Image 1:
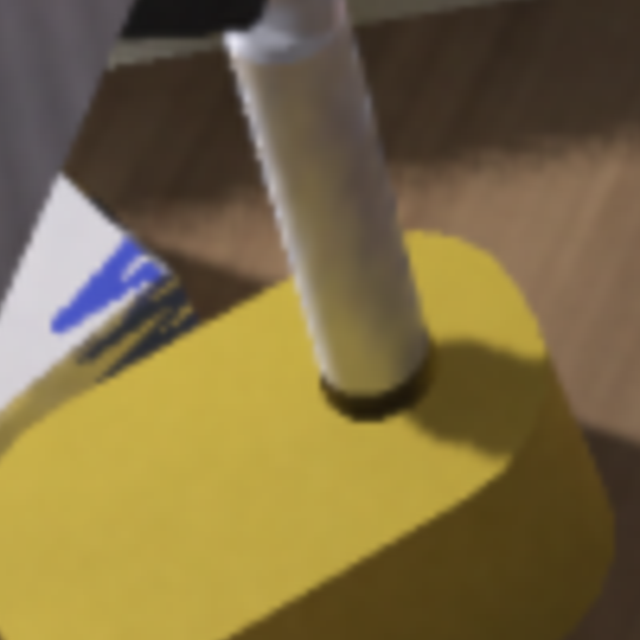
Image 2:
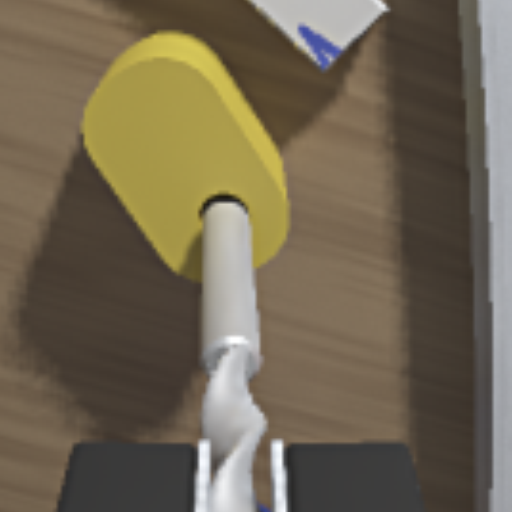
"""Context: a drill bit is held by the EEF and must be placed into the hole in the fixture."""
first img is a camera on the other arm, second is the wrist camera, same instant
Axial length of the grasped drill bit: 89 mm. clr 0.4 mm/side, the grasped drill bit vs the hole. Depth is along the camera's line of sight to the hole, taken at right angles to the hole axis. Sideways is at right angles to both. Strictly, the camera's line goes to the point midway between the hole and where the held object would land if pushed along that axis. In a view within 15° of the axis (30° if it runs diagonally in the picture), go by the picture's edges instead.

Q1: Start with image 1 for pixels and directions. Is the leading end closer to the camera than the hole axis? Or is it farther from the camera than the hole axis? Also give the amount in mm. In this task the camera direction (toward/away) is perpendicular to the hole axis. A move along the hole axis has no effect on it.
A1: Farther, 0.3 mm
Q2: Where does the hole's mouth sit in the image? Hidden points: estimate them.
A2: x=380, y=368
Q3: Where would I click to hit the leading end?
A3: x=374, y=351
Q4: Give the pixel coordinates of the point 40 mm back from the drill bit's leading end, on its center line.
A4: x=283, y=10
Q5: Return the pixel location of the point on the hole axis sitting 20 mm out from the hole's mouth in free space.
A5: x=309, y=216
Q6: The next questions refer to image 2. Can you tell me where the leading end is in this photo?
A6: x=225, y=221
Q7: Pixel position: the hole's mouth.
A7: x=223, y=217
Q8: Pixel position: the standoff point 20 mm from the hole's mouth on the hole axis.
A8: x=221, y=267
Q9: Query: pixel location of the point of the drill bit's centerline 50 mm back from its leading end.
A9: x=233, y=413
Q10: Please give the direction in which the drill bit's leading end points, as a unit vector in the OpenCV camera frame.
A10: [-0.03, -0.54, 0.84]
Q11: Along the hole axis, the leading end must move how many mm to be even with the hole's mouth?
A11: 1.8 mm
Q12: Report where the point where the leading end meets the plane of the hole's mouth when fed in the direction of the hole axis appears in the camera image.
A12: x=225, y=217
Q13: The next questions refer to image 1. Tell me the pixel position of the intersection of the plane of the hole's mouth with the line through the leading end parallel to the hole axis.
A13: x=380, y=364
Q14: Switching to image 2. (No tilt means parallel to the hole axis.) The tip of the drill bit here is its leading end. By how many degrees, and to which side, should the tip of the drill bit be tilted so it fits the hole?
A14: 2° to the right
